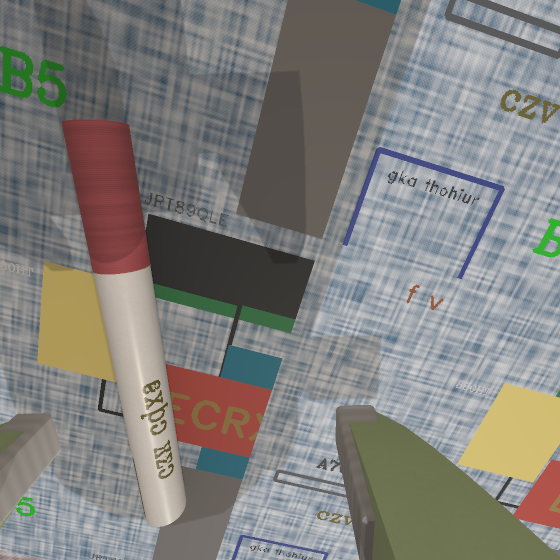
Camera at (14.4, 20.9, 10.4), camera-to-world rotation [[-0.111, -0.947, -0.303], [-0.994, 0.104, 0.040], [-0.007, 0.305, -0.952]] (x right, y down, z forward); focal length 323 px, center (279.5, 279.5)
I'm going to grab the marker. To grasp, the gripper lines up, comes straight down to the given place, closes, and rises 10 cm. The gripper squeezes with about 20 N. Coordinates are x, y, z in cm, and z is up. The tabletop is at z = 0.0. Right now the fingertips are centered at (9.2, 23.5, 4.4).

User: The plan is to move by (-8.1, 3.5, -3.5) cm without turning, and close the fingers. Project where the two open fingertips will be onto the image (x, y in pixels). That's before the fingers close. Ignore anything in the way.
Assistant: (94, 533) and (248, 530)

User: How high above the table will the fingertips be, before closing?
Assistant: 0.9 cm

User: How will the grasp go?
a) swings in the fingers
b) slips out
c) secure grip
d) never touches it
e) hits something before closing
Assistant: d
